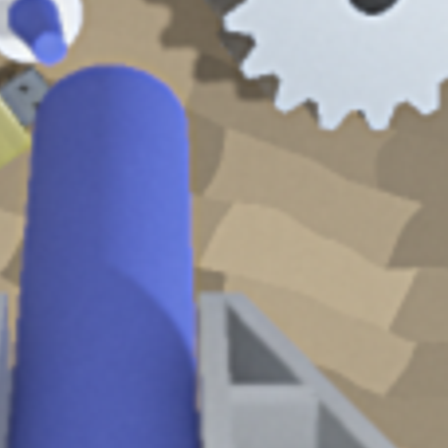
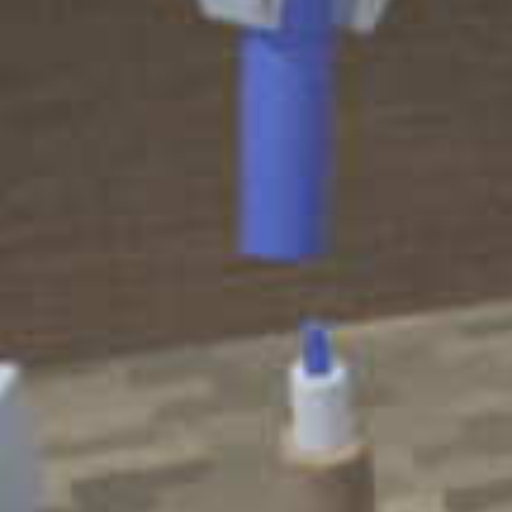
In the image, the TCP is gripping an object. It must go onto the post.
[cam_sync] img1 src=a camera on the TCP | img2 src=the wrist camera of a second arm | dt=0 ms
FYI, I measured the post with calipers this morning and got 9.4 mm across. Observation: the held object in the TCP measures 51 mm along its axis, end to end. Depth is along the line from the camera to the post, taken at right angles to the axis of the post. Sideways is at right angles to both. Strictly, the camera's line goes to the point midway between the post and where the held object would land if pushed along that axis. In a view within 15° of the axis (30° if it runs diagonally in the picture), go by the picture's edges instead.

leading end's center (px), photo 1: (110,128)
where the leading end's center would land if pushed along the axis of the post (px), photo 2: (291,325)

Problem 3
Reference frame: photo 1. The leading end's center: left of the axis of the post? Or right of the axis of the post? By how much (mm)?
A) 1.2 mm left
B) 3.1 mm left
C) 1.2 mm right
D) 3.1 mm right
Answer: C

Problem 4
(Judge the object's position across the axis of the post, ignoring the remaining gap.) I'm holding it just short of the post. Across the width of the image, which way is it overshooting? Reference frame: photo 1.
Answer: To the right.
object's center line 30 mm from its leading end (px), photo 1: (104,372)
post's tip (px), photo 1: (50,48)

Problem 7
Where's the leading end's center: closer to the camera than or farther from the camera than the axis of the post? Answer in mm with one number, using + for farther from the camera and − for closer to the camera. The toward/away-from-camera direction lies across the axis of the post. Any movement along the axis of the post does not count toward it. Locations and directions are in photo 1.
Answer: 3.1

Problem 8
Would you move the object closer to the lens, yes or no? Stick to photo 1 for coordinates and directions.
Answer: Yes
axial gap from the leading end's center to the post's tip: 12.6 mm
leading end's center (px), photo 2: (283,251)
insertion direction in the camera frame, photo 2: [0.04, 0.89, 0.46]

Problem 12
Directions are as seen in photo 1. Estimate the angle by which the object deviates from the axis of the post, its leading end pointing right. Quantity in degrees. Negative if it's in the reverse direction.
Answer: 15.5

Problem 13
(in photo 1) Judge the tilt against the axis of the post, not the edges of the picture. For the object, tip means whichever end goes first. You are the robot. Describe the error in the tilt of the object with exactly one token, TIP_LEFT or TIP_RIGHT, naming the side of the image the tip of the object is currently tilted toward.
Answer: TIP_RIGHT
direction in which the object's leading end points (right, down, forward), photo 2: [-0.04, 0.98, 0.21]
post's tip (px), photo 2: (313,326)
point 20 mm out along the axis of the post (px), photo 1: (98,142)

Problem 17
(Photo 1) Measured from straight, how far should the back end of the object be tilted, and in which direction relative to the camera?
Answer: 3.1°, toward the camera

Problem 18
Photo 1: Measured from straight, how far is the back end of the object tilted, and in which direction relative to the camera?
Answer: 3.1°, away from the camera
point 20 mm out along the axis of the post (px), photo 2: (300,205)
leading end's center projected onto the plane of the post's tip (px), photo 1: (78,70)
